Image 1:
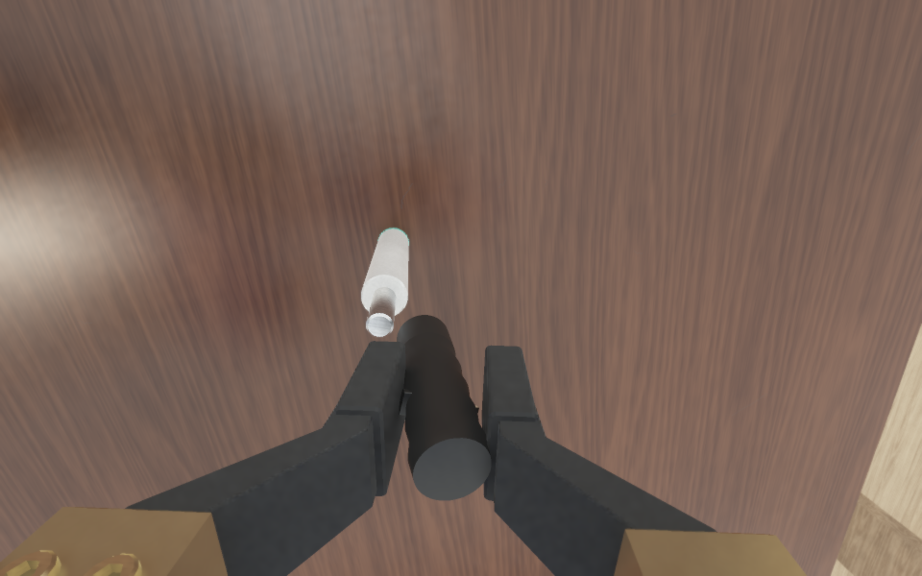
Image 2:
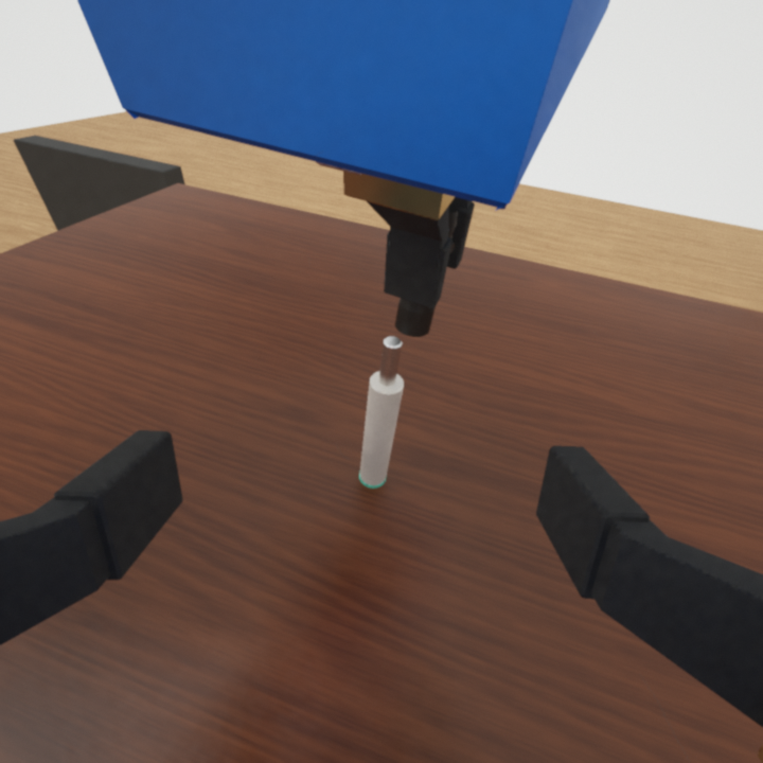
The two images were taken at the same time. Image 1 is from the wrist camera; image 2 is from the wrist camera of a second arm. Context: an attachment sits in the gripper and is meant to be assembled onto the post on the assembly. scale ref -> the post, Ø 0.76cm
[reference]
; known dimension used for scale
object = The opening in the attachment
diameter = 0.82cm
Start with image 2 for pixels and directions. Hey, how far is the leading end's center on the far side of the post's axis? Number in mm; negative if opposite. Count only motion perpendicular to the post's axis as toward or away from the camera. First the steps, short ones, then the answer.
Image 2: leading end at (412, 327), post at (392, 341)
Image 1: leading end at (422, 338), post at (379, 326)
Let g be the gap along the axis, d the offset away from image 2's camera, and s the offset to the right in image 2
s ≈ 6.9 mm
In image 2 it looks 6.8 mm out along the axis: 0.8 g + 0.6 d - 0.02 s = 6.8
In image 1 it looks 12.5 mm across the axis (right is positive): 0.89 d + 0.45 s = 12.5
Solving: g = 0.8 mm, d = 10.6 mm
Answer: 10.6
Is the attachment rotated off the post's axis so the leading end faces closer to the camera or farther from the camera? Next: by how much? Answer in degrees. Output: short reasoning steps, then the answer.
If it were straight, the attachment would be seen about 55° from end-on
It's seen about 59° from end-on
Its back end leans 59 - 55 = 4° farther from the camera, so its leading end points closer to the camera
Answer: 4° closer
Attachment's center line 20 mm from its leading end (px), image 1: (431, 377)
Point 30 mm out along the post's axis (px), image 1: (369, 389)
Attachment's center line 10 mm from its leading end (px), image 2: (416, 306)
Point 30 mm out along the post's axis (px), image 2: (403, 273)
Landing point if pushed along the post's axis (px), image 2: (411, 328)
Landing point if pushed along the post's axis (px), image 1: (422, 337)
